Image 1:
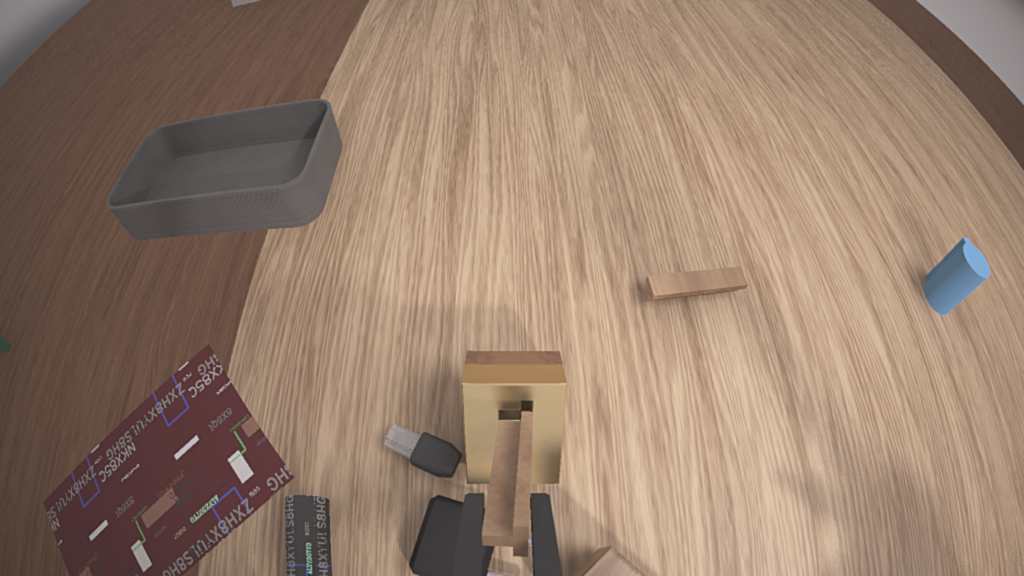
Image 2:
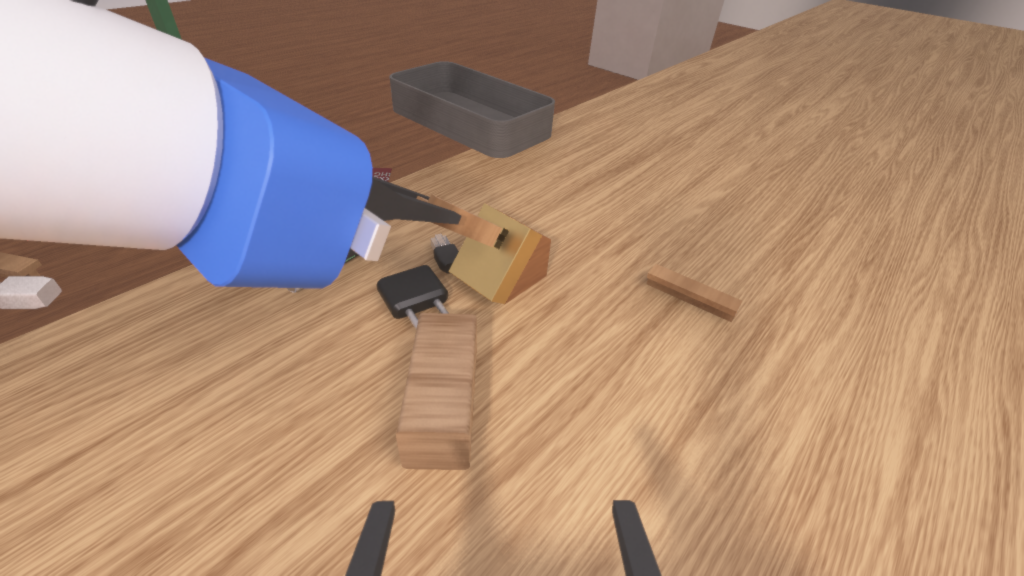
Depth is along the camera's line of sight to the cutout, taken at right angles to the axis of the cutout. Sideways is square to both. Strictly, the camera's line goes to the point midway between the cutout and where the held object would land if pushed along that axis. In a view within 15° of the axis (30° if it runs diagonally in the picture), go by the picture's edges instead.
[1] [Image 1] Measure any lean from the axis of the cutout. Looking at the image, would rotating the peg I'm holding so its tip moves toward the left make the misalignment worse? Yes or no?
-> No
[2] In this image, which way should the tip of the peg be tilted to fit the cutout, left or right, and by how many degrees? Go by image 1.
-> Left, 3.7 degrees
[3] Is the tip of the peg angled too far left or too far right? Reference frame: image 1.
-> Too far right
